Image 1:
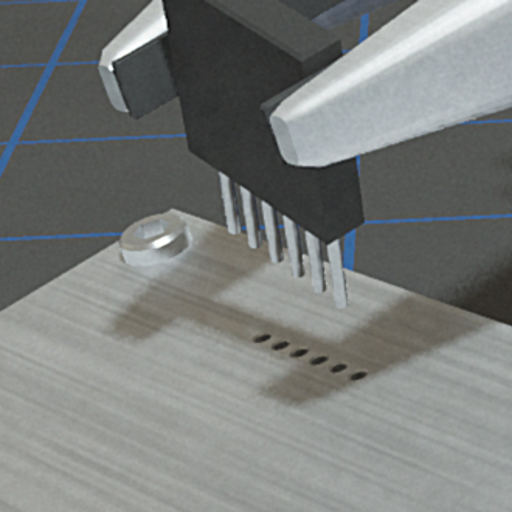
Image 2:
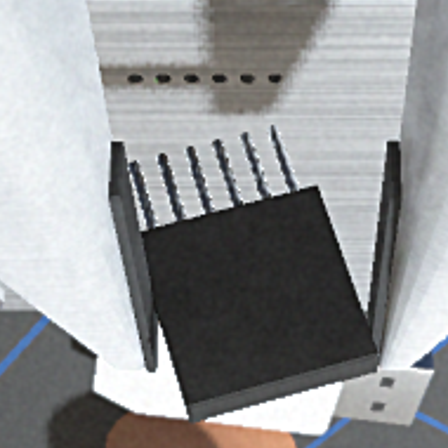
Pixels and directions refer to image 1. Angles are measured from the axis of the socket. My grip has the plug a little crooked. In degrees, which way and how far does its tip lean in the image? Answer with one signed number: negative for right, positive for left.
8°

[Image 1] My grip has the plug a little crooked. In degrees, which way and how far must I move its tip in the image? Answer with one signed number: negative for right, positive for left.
-8°

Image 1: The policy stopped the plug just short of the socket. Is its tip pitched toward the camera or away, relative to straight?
Its tip is pitched away from the camera.

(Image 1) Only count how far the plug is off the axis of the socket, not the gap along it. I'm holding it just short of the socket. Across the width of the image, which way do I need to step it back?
To the left.

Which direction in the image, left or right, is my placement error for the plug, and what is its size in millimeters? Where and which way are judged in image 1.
Right, 1 mm
